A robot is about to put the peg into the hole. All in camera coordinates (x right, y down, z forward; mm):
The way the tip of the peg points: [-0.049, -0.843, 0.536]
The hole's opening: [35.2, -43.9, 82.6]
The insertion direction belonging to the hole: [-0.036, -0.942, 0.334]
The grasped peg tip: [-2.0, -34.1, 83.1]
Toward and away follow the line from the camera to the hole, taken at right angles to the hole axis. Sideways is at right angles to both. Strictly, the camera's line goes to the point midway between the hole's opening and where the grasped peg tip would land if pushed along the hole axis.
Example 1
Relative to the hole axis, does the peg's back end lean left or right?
Right

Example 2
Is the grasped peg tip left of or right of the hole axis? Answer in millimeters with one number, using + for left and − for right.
37.1

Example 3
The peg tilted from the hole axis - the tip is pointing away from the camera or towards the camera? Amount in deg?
12° away
